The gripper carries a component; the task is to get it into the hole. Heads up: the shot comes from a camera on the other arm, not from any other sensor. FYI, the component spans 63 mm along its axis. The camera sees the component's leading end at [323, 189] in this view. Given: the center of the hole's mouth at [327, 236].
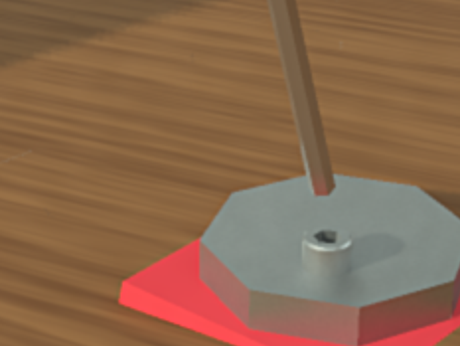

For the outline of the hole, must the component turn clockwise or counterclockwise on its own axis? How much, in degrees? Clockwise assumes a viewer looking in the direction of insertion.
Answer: Can't tell exactly from this view: somewhere between 16 degrees clockwise and 19 degrees counterclockwise. I'd look again from closer, or from another side.

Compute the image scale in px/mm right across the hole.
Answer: 5.5

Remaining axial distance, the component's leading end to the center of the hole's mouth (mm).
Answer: 11 mm

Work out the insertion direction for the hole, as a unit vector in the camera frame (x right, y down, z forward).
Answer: [-0.04, 0.94, 0.34]

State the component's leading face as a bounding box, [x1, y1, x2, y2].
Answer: [310, 180, 335, 197]

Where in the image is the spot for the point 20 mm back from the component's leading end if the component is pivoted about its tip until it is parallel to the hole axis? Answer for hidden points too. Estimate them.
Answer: [326, 86]

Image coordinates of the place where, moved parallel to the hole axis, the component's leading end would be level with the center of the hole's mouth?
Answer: [321, 245]

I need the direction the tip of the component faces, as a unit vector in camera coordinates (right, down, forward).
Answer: [0.15, 0.81, 0.57]

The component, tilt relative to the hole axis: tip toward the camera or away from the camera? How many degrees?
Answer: 15 degrees away

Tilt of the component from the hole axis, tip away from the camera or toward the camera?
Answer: away

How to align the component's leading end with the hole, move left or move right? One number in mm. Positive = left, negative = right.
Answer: -1

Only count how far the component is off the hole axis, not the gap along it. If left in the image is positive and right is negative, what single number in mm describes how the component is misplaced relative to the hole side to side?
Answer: +1 mm

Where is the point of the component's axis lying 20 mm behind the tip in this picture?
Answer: [304, 103]

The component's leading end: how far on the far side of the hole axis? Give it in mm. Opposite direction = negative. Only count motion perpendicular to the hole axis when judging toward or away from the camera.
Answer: -3

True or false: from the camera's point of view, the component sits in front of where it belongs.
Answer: True

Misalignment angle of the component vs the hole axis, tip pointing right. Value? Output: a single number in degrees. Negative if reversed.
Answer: 11

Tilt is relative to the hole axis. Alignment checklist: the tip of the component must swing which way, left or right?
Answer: left
